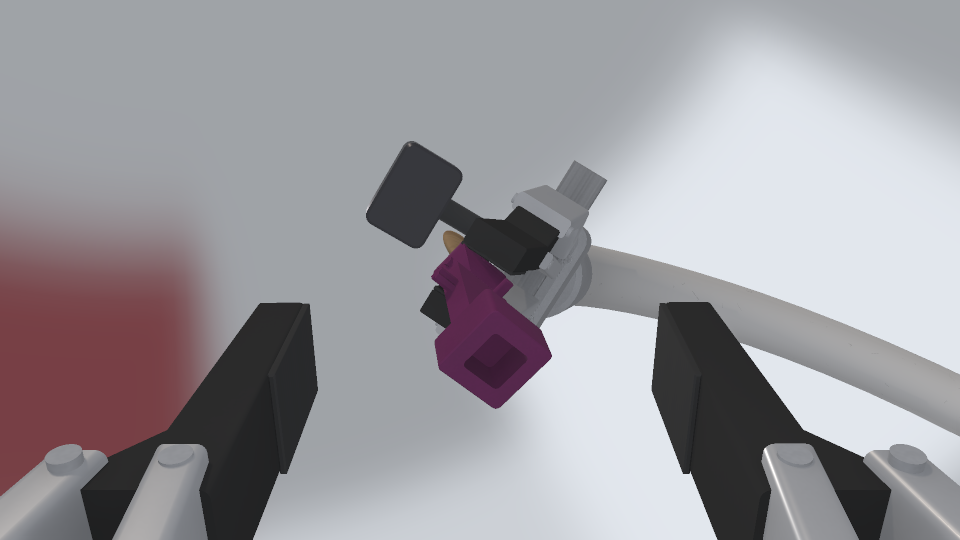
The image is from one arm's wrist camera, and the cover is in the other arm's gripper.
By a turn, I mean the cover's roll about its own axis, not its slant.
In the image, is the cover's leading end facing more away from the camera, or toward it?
toward

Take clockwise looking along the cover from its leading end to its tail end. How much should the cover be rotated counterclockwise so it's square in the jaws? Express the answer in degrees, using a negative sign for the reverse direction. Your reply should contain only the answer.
+9
